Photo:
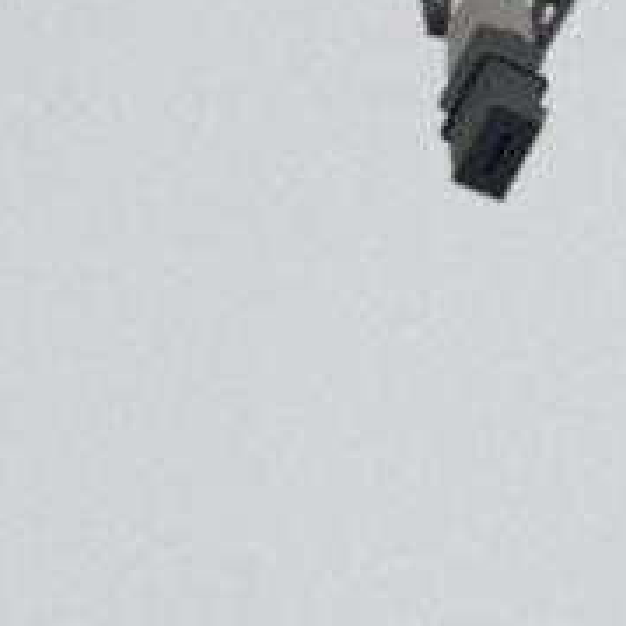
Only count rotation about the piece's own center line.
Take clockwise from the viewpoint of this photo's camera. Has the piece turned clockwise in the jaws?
yes
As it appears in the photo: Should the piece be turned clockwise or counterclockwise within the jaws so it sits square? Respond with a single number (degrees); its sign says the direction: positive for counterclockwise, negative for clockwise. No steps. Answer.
15
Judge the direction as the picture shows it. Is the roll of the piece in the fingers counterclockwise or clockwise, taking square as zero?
clockwise
